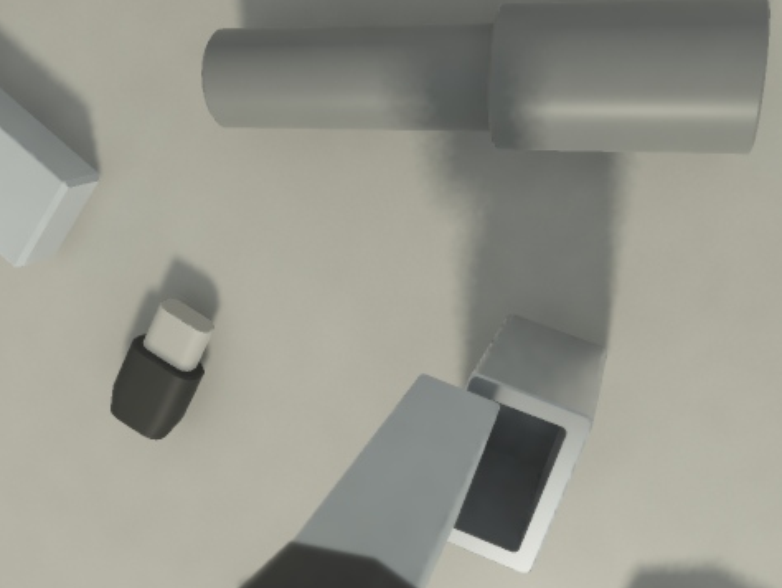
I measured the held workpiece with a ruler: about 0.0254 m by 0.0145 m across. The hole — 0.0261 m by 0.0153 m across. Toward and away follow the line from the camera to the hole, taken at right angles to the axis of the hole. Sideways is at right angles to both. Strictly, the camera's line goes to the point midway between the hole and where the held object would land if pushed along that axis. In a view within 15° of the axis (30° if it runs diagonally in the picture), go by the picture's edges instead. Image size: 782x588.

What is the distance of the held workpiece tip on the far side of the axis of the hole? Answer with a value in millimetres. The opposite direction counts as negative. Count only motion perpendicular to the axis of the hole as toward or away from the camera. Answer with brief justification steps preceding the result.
Tip at (438, 449), hole at (500, 477)
Gap along the axis ≈ 3.3 mm
Pushed straight in, it lands at (442, 442)
Its miss has a component of 5.7 px towards the camera
Scale that way ≈ 5.12 px/mm
Offset = 5.7 / 5.12 = 1.1 mm
Answer: -1.1

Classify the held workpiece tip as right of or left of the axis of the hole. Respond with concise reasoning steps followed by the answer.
Tip at (438, 449), hole at (500, 477)
Gap along the axis ≈ 3.3 mm
Pushed straight in, it lands at (442, 442)
Its miss has a component of 67.4 px left
Scale that way ≈ 5.75 px/mm
Offset = 67.4 / 5.75 = 11.7 mm
Answer: Left

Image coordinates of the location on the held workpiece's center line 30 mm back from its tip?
(392, 529)

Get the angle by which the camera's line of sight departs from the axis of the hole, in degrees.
26°

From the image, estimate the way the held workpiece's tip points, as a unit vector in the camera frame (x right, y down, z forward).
[0.30, -0.30, 0.90]

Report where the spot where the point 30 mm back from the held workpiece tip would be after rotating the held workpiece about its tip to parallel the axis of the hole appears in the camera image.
(392, 529)

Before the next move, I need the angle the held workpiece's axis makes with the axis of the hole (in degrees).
0°
